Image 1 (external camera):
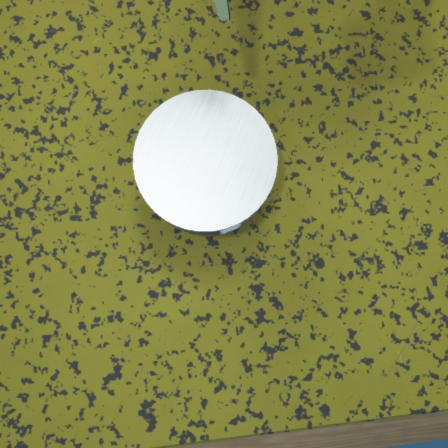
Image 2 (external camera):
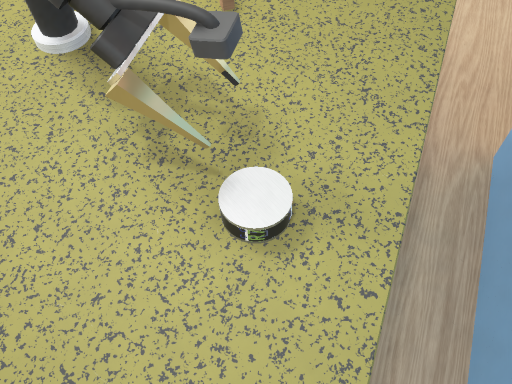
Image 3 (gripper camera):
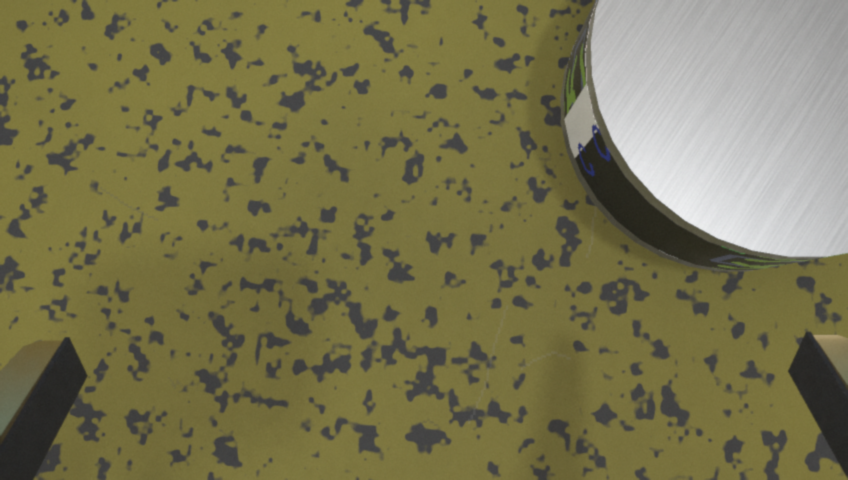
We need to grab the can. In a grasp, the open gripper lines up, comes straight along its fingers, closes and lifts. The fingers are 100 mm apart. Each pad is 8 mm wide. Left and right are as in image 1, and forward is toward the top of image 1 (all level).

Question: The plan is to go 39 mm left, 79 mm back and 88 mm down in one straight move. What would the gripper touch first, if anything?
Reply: The can
